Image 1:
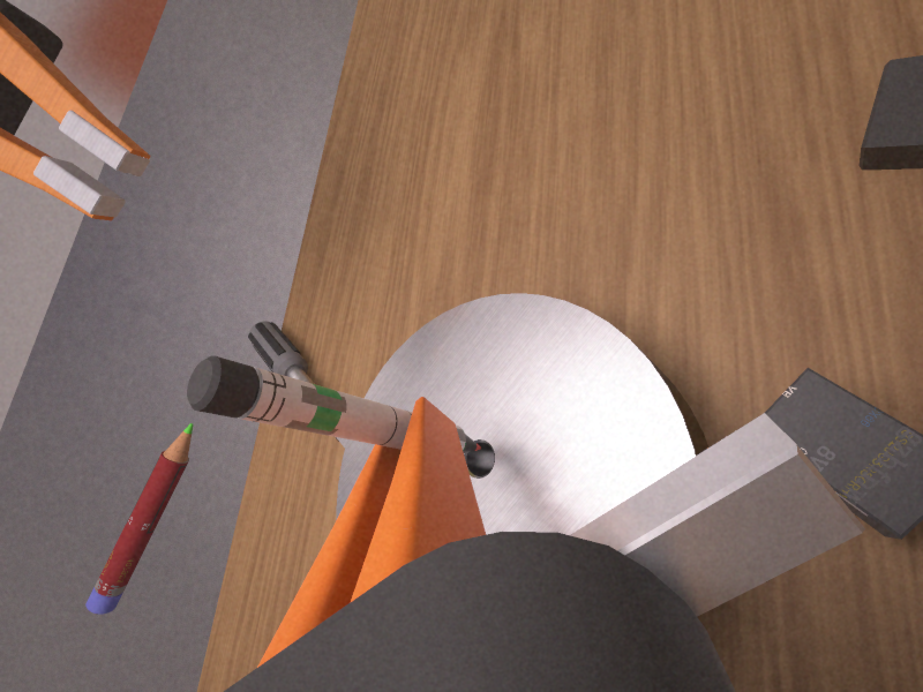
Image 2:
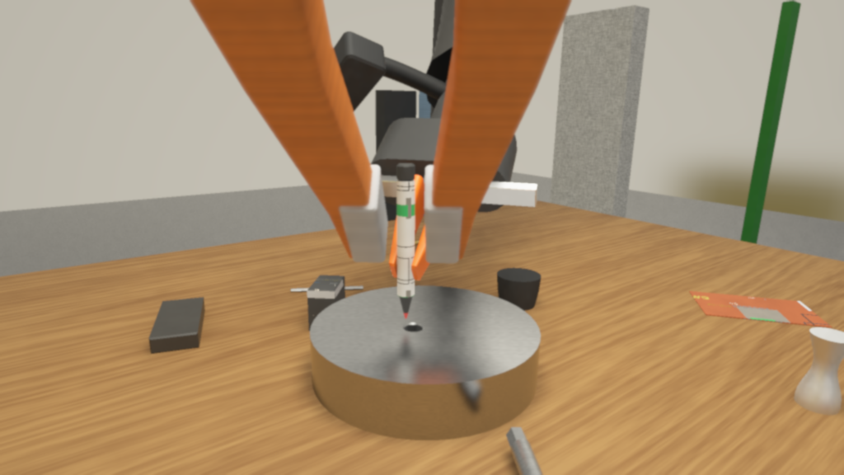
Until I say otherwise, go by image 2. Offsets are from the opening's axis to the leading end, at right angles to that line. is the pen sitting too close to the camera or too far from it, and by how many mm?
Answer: too far from the camera, 1.0 mm
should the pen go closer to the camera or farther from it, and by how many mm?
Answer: closer to the camera, 1.0 mm
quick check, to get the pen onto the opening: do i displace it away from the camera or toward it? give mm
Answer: toward the camera, 1.0 mm
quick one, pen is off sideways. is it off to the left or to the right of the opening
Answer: to the left
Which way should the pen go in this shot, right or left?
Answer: It should go right.
